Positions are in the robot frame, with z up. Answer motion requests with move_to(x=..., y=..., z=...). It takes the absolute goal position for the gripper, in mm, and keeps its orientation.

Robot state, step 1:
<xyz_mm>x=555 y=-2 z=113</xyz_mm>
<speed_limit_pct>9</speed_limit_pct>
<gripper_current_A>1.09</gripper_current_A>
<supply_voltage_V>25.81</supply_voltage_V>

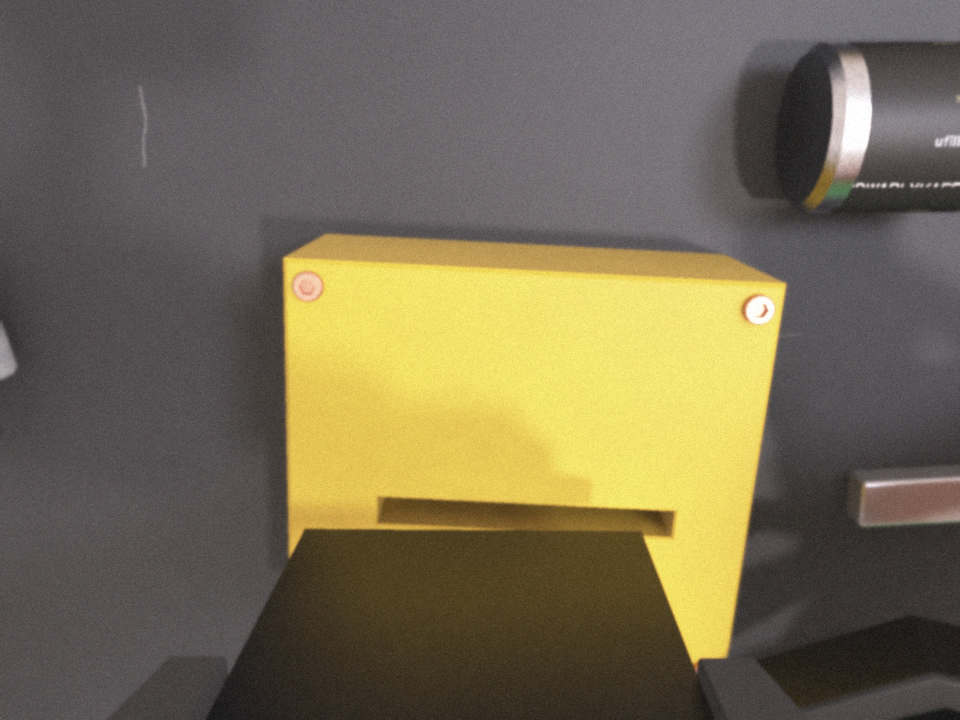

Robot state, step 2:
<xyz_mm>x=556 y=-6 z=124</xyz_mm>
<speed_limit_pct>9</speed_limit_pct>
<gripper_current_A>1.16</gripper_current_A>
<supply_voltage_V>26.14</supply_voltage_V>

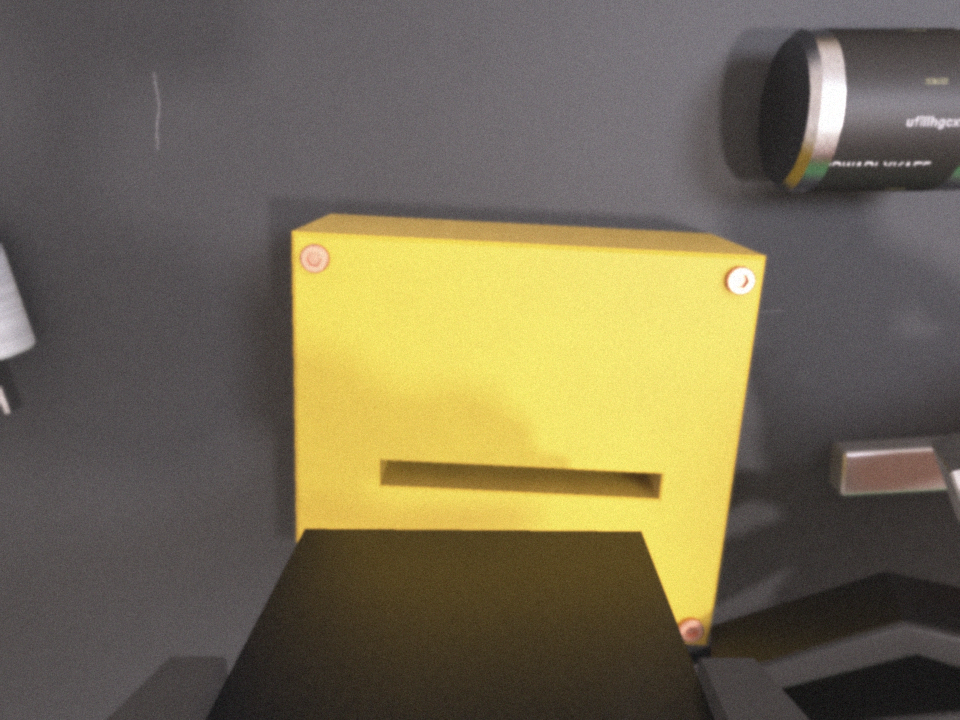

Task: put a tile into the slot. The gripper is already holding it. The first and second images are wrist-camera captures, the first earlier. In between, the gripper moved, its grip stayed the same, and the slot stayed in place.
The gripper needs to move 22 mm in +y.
move_to(x=556, y=16, z=124)
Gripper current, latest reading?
1.16 A
